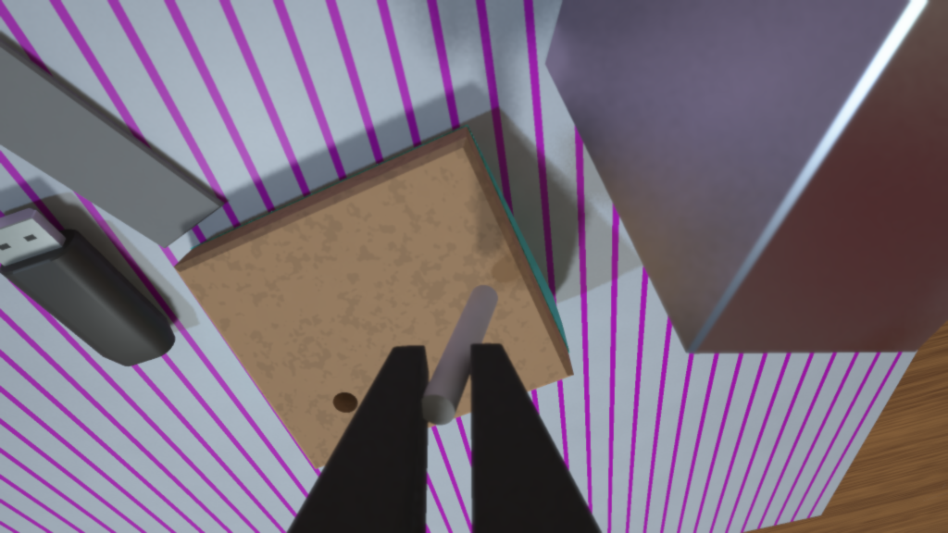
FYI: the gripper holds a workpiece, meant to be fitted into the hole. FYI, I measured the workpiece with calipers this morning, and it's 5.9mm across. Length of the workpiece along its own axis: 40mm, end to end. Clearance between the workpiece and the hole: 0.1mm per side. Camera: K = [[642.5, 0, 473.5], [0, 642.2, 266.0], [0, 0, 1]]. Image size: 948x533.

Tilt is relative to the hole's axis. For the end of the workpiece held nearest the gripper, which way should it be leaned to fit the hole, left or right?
right
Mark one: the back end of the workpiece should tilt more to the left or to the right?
right
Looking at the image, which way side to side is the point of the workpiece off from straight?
Right
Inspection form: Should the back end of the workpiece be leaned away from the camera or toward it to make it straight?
The back end should be leaned 2° toward the camera.
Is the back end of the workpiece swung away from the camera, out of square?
Yes
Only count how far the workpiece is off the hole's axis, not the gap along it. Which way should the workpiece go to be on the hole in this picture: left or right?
left
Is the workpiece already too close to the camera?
Yes
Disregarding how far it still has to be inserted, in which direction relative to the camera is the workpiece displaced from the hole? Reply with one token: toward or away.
toward
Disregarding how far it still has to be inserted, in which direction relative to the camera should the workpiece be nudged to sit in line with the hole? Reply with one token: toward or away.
away
